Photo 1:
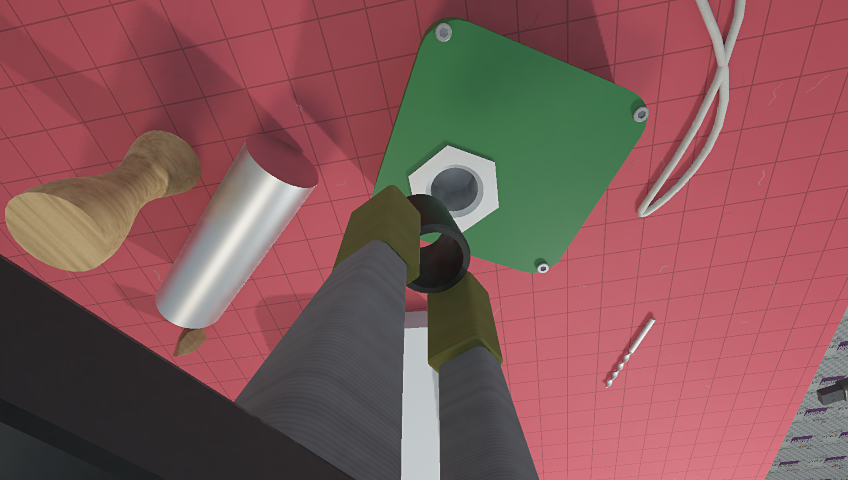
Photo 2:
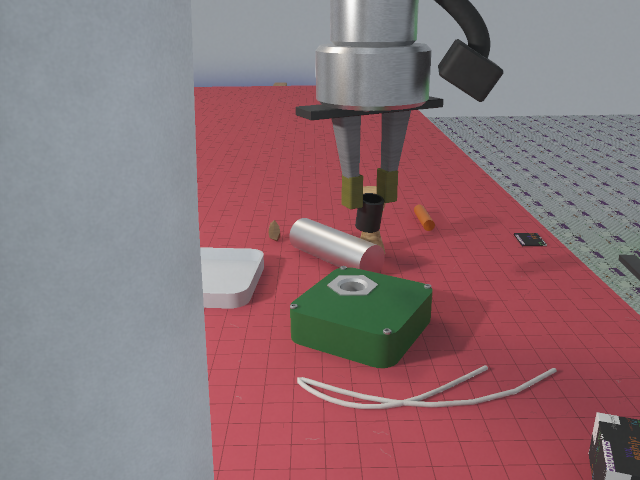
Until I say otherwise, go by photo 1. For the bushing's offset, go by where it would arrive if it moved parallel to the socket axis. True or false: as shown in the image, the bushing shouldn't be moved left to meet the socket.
True
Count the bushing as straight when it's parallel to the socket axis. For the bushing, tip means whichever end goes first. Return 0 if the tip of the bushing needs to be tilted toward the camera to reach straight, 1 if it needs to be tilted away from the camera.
0
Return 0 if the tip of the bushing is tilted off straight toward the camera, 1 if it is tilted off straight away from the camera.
1
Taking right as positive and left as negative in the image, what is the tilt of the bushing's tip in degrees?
-9°
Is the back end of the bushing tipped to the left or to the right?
right
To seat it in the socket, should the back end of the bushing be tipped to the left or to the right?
left
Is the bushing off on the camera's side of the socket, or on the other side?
the camera's side
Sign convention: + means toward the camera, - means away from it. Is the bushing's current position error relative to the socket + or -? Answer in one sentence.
The error is +.
